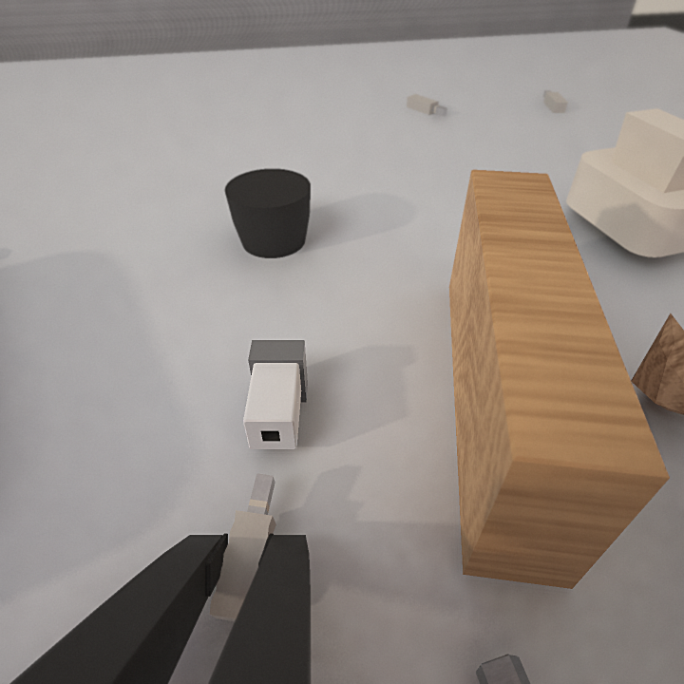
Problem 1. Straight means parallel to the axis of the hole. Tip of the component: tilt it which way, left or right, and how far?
6° to the left

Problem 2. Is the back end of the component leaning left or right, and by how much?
Left, 6°

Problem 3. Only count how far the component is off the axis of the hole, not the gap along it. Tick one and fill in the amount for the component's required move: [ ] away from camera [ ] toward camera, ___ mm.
Toward camera, 1.0 mm

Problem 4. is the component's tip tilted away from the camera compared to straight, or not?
no
